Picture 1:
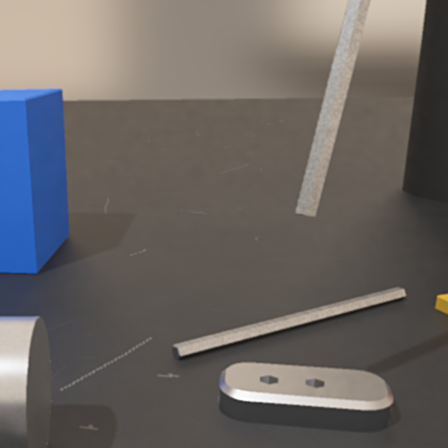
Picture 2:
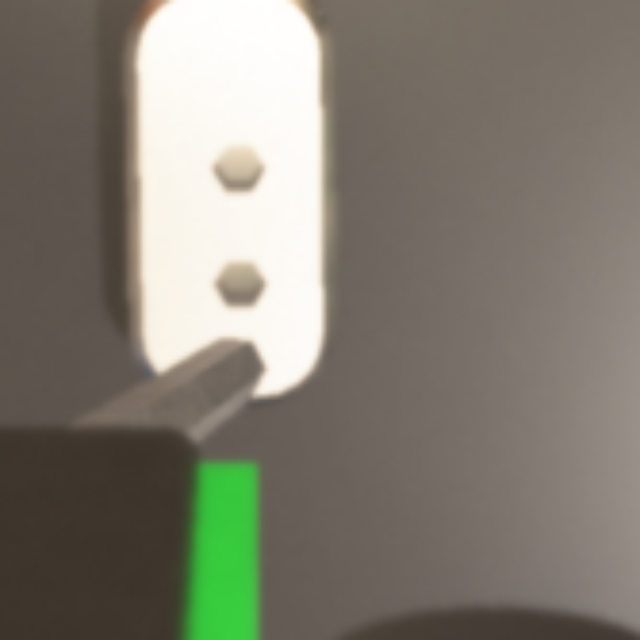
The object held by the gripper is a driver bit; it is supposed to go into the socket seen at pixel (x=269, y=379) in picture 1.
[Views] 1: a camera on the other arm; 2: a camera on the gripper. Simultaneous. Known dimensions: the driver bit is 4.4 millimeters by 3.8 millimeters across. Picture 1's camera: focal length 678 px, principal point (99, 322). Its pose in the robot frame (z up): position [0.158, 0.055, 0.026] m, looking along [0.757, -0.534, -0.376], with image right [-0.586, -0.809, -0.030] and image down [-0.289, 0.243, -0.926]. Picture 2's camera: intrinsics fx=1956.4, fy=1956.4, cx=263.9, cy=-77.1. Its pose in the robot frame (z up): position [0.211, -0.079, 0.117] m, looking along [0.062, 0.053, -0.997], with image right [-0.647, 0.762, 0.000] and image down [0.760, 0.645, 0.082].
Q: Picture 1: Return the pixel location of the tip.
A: (304, 215)
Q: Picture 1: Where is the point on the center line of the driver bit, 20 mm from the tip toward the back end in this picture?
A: (330, 112)
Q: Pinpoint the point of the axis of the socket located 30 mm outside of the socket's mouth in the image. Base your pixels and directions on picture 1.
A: (278, 248)
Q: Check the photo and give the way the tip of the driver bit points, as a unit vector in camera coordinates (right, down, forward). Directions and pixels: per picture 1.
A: [-0.18, 0.95, 0.24]
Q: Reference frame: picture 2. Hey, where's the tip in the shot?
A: (235, 367)
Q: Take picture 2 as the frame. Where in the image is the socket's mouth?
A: (240, 284)
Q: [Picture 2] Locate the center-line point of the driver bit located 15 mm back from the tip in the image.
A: (185, 402)
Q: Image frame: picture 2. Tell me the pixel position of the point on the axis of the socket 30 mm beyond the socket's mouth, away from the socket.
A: (235, 401)
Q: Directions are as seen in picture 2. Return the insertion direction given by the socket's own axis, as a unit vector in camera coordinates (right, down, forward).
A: [0.00, -0.08, 1.00]
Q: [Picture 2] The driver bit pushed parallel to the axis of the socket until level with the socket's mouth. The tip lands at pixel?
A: (242, 230)
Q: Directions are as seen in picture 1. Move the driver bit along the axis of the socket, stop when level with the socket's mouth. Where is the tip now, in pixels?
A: (290, 381)
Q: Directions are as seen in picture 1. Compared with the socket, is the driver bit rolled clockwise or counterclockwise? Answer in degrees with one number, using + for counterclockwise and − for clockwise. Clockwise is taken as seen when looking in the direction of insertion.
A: -1
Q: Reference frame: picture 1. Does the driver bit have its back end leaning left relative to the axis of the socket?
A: no
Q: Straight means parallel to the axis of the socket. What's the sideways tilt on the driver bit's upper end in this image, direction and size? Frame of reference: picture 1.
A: Right, 9°
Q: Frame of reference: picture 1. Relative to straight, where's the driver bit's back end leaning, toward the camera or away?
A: It's leaning away from the camera.
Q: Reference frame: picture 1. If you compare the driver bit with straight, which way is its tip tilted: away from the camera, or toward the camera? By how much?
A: Toward the camera, 11 degrees
